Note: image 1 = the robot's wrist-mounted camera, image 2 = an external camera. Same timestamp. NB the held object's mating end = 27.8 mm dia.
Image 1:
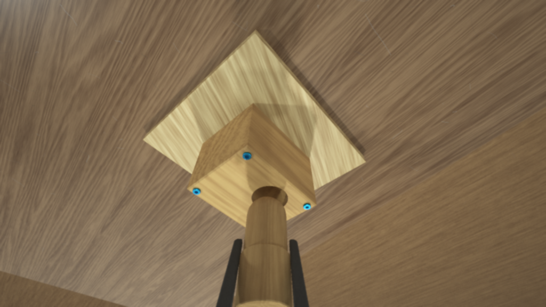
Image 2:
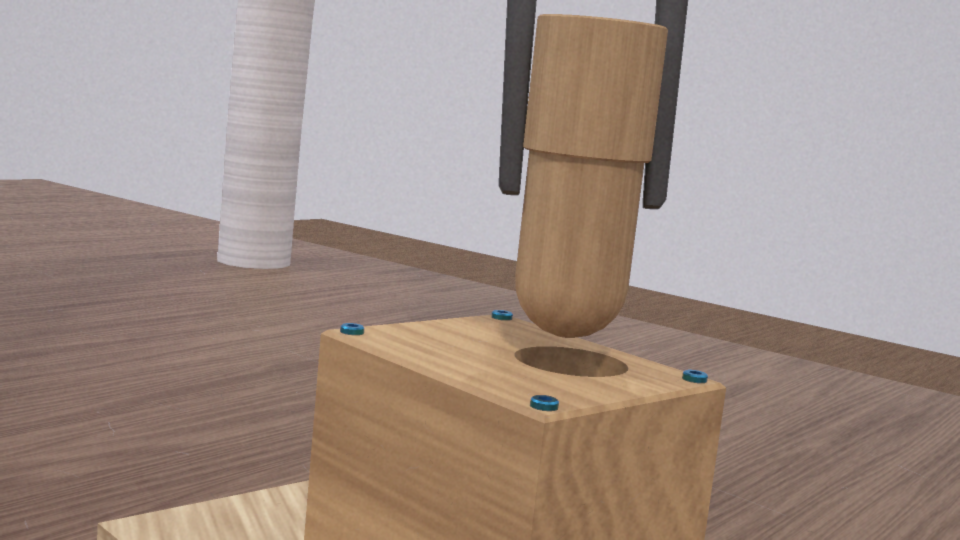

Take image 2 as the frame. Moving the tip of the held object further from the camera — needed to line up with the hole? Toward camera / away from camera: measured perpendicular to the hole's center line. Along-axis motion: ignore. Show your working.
Image 2: leading end at [565, 335], hole at [571, 360]
Image 1: leading end at [267, 201], hole at [269, 198]
Let g be the gap along the axis, d the offset away from image 2's camera, and s the offset to the right in image 2
s ≈ -2.2 mm
In image 2 it looks 6.1 mm out along the axis: 0.97 g + 0.24 d = 6.1
In image 1 it looks 2.3 mm out along the axis: 0.75 g - 0.66 d + 0.08 s = 2.3
Solving: g = 5.6 mm, d = 2.6 mm
So: no
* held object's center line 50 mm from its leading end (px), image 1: [264, 265]
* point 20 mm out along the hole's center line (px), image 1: [269, 220]
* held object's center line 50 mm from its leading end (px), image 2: [589, 132]
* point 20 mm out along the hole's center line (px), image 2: [580, 281]
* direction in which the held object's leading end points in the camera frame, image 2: [-0.10, 0.98, 0.16]
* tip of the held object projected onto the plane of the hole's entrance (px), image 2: [562, 357]
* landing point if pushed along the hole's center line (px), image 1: [267, 196]
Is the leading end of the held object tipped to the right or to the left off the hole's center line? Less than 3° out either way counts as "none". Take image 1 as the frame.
none
